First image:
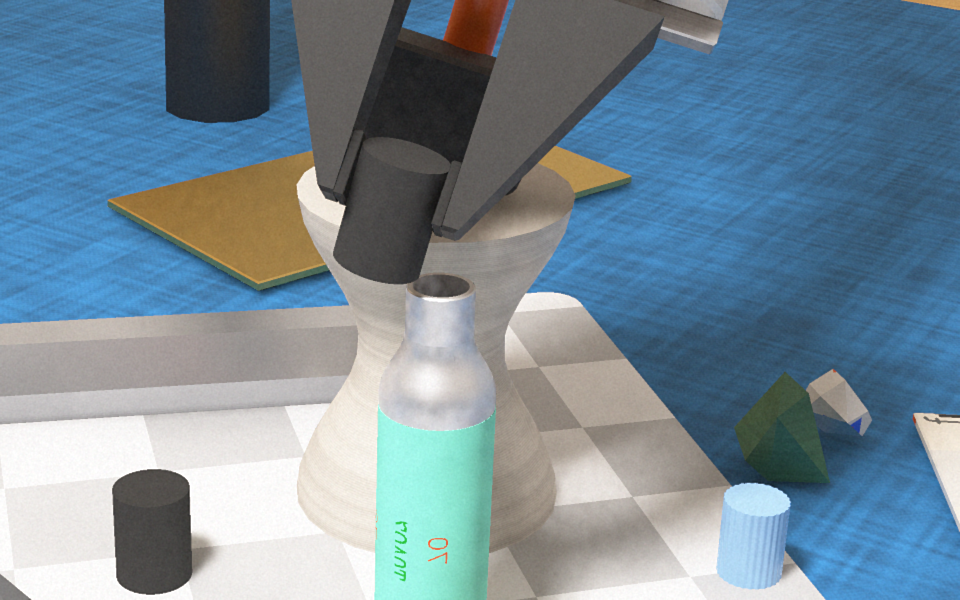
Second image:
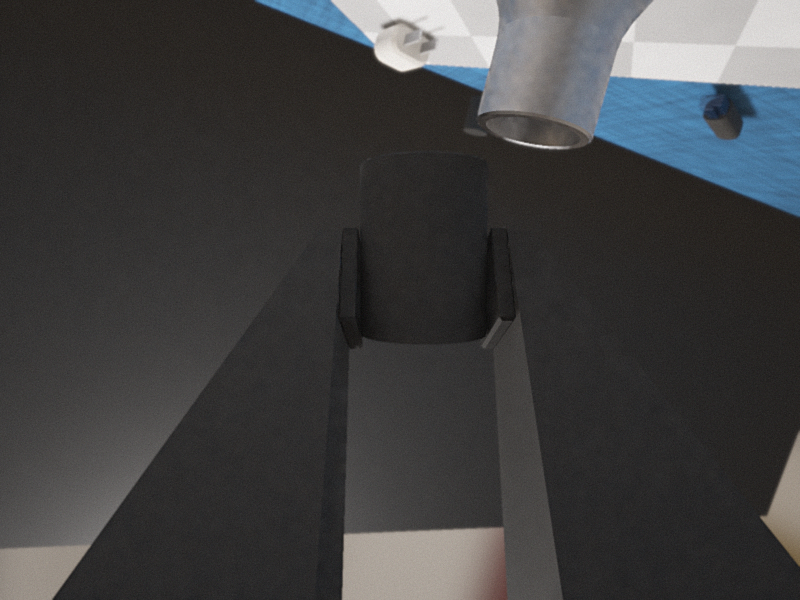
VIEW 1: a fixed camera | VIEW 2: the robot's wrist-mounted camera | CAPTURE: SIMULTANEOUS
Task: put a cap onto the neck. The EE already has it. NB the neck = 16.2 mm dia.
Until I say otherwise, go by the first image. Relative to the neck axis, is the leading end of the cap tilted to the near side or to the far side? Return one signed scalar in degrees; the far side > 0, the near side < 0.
-1
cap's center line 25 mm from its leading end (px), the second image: (422, 321)

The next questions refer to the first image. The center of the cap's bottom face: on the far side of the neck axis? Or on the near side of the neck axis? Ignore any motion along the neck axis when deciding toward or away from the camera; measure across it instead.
near side

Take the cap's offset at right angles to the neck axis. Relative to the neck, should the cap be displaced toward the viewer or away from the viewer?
Away from the viewer
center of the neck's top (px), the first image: (441, 285)
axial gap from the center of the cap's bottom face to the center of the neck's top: 7 mm
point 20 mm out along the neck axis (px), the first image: (443, 204)

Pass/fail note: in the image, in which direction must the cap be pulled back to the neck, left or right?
Right

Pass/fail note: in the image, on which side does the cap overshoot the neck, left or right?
Left
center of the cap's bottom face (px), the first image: (376, 264)
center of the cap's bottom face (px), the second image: (423, 165)
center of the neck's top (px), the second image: (531, 132)
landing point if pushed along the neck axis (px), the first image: (375, 292)
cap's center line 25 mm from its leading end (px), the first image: (404, 163)
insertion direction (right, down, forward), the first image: [-0.04, 0.91, 0.41]

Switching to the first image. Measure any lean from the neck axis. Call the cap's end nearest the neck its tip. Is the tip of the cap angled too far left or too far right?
Too far left

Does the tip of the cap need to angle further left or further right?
Further right
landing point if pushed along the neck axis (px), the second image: (433, 122)

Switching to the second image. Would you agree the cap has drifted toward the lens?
No

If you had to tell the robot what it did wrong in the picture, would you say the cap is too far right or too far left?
I'd say it's too far left.

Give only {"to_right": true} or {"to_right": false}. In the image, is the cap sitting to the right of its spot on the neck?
{"to_right": false}
